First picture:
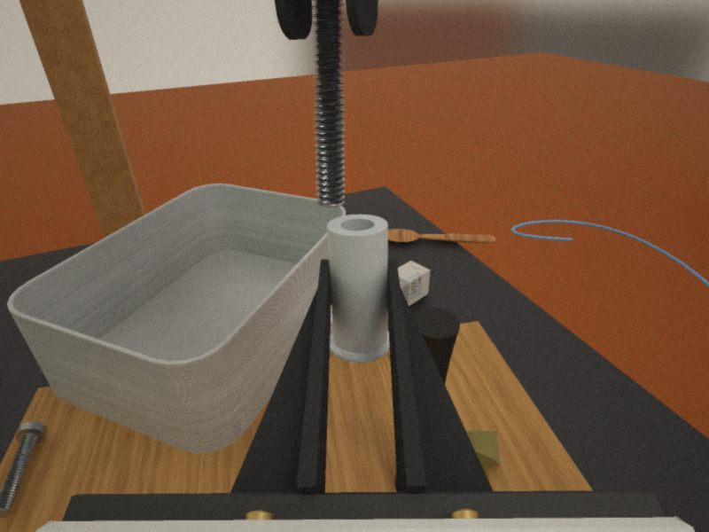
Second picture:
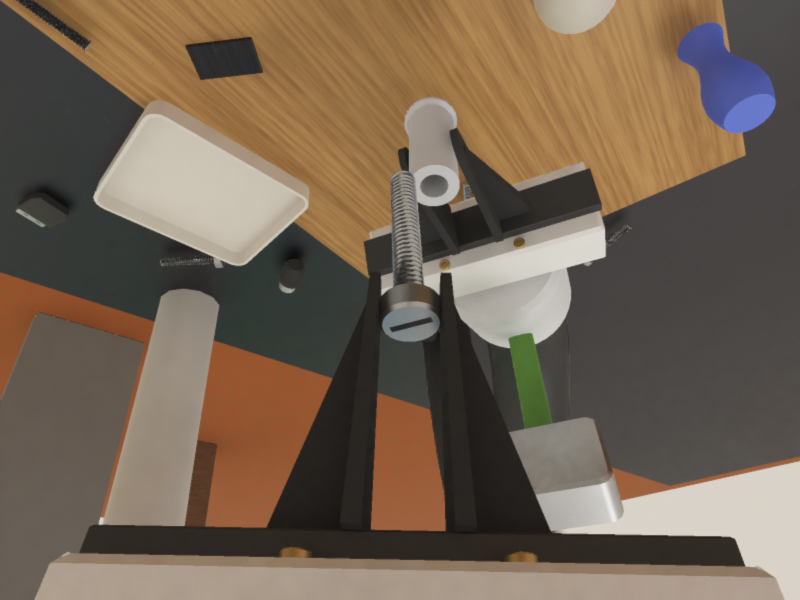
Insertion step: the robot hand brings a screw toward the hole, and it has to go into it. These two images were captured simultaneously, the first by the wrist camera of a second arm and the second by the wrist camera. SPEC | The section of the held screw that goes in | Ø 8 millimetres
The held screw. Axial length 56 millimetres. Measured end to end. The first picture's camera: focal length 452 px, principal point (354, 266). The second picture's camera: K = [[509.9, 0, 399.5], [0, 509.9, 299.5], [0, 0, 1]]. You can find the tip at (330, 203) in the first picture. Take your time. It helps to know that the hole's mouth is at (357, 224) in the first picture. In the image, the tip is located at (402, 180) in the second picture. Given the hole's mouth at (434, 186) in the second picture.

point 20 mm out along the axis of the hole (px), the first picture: (355, 148)
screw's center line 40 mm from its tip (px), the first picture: (328, 42)
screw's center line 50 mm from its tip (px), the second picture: (409, 305)
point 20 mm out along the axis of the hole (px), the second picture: (436, 228)
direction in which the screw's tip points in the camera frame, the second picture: [-0.03, -0.76, 0.65]
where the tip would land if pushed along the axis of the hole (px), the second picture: (402, 173)
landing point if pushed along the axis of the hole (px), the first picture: (331, 214)
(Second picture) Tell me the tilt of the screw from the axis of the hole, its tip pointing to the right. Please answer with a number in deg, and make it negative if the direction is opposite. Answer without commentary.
-2
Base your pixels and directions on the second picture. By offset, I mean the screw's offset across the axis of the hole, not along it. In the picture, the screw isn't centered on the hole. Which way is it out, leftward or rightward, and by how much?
Leftward, 9.7 mm
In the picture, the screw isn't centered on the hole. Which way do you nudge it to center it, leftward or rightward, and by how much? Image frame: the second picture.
Rightward, 9.7 mm
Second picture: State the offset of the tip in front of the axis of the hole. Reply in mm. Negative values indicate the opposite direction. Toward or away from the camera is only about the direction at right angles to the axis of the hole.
5.2
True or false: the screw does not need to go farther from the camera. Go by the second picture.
False
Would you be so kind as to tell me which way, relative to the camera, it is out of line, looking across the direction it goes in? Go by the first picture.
Away from the camera
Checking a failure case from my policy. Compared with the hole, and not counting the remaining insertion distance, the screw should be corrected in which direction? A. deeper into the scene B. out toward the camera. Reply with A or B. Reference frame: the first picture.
B
